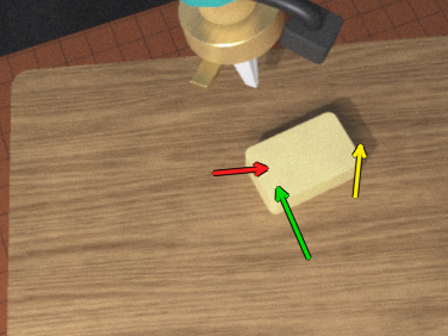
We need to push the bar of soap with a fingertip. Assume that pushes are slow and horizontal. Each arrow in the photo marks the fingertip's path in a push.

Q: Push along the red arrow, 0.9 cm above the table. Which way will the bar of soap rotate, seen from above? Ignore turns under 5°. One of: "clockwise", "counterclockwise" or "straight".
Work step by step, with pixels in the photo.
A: The push goes from [214, 173] to [265, 168].
In the photo, it goes mostly right.
The center of mass is at [302, 162].
The push's line passes through the center of mass.
Pushing right, through the center of mass, slides it with almost no turn.
Answer: straight
